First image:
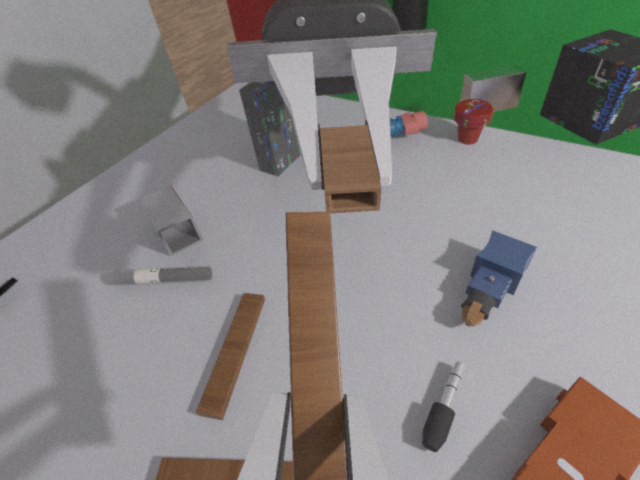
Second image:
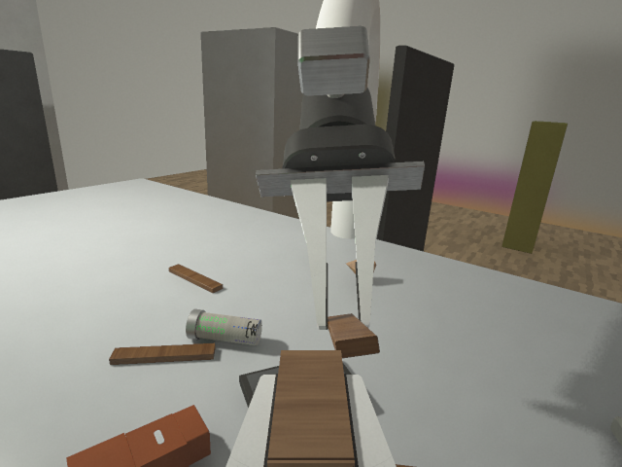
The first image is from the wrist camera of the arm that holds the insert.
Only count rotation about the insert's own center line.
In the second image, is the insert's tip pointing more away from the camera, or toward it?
toward
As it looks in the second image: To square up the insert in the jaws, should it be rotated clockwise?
yes
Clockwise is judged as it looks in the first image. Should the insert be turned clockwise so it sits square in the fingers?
no
